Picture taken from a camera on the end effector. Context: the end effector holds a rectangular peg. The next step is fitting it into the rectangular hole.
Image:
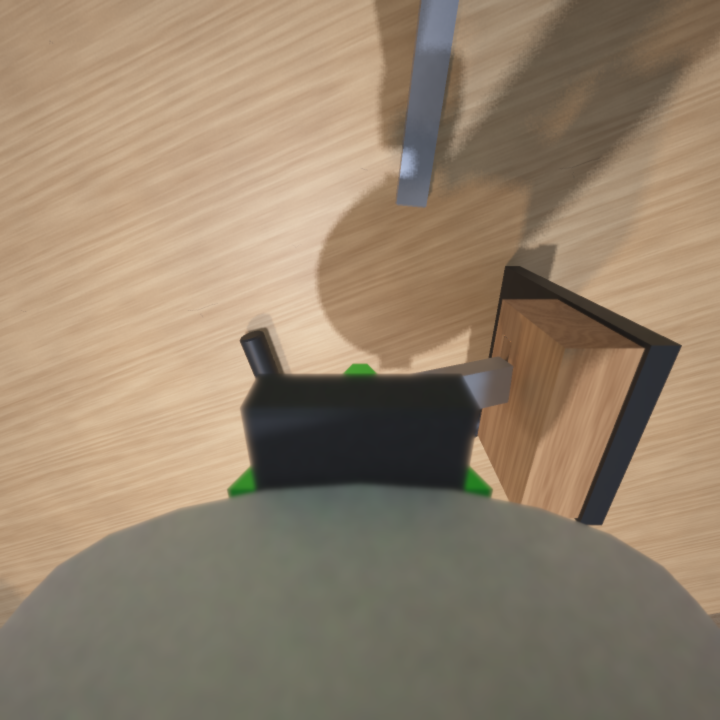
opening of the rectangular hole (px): (503, 356)
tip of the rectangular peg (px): (505, 379)
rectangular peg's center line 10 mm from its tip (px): (478, 384)
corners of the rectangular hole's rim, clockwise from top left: (502, 335), (510, 343), (503, 378), (496, 368)
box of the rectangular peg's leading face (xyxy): [497, 358, 513, 399]
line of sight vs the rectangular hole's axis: 67.7°
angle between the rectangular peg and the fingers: 75.2°
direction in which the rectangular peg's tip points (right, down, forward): [0.96, -0.18, 0.20]
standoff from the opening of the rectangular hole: 5 mm
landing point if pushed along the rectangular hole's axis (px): (521, 379)
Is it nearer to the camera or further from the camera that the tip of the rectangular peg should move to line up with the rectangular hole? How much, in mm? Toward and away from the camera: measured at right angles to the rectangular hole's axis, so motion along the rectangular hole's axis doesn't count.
15 mm further
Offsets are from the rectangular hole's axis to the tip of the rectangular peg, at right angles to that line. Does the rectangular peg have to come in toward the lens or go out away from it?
out
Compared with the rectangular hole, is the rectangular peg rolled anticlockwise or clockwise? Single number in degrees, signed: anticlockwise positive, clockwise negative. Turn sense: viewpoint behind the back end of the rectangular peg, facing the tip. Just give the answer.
0.0
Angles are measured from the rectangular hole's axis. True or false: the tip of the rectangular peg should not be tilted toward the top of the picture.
True
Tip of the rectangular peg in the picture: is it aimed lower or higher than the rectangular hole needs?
higher
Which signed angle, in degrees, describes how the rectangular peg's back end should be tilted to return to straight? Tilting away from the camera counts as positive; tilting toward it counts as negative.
+11.3°
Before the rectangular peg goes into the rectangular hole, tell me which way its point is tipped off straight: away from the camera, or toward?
Away
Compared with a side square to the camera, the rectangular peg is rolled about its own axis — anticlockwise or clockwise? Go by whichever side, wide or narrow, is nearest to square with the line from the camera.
clockwise
